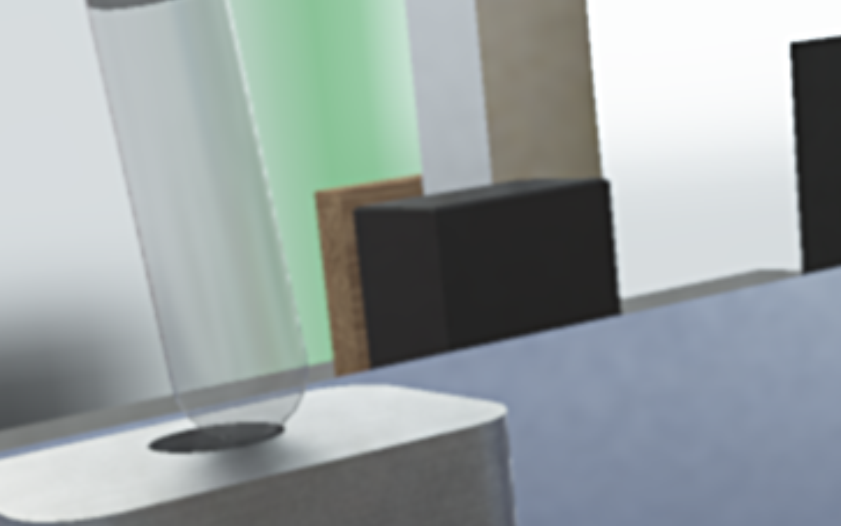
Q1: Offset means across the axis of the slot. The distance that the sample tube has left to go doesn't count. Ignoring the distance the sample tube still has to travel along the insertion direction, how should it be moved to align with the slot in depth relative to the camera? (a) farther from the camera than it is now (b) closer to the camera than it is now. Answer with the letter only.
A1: a

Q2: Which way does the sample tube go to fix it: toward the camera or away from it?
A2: Away from the camera, 5.3 mm.

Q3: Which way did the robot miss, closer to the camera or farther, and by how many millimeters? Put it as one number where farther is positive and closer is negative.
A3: -5.3 mm

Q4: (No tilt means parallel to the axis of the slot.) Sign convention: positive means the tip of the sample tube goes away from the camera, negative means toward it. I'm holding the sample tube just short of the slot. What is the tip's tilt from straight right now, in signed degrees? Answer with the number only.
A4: -9.0

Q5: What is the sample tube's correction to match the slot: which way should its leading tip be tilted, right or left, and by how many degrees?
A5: Left, 5.4 degrees

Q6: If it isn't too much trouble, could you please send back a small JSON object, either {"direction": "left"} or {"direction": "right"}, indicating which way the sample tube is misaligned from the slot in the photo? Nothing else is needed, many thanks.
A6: {"direction": "right"}
